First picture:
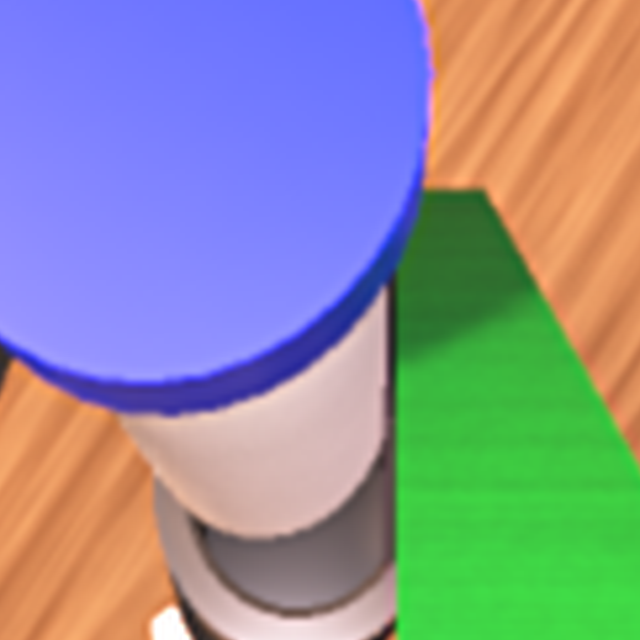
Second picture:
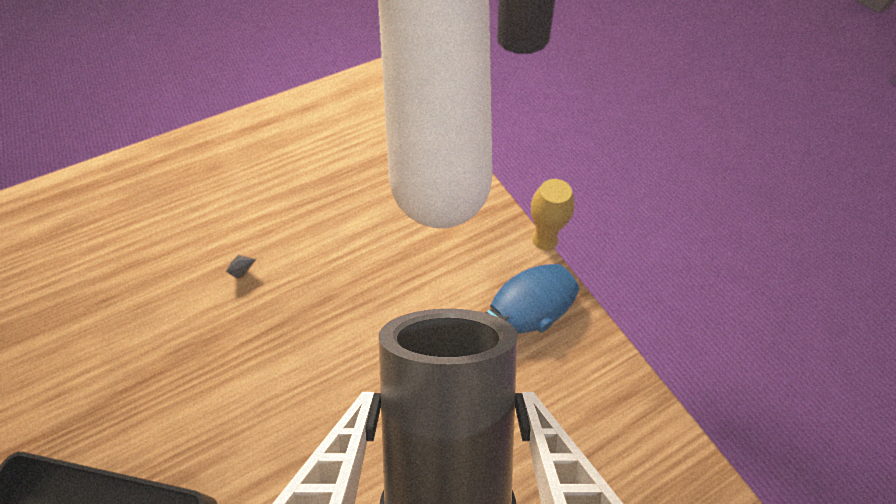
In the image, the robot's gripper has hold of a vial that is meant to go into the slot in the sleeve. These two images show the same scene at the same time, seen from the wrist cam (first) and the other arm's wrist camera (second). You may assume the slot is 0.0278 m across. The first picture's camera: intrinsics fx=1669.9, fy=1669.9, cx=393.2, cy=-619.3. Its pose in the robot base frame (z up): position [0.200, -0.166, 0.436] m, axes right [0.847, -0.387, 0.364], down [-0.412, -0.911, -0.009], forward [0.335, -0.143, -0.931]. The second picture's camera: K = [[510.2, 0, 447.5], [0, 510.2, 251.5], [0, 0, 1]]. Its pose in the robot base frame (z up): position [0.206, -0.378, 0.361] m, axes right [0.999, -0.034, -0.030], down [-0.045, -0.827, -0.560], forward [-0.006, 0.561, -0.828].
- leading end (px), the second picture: (442, 226)
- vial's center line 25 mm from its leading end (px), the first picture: (259, 365)
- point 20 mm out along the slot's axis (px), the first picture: (303, 450)
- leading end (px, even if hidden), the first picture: (273, 407)
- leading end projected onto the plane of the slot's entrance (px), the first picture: (274, 442)
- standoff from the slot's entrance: 28 mm
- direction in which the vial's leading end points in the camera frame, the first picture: [0.00, 0.65, 0.76]
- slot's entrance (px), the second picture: (447, 332)
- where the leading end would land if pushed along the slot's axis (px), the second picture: (442, 326)
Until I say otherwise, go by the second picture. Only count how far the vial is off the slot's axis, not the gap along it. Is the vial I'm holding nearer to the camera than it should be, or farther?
It's farther than it should be.
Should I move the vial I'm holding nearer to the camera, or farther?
I should move it nearer.
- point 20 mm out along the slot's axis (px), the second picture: (447, 261)
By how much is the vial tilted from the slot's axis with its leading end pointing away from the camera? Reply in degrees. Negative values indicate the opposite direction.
-2
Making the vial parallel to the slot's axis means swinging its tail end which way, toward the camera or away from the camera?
toward
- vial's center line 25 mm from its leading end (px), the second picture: (438, 131)
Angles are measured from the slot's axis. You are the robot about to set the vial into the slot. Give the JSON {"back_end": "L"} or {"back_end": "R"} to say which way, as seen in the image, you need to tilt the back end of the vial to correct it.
{"back_end": "R"}
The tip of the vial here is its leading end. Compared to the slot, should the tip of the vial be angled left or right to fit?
Left.
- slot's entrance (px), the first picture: (301, 472)
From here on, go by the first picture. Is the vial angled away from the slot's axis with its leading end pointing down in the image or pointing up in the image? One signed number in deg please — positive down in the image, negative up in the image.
+1
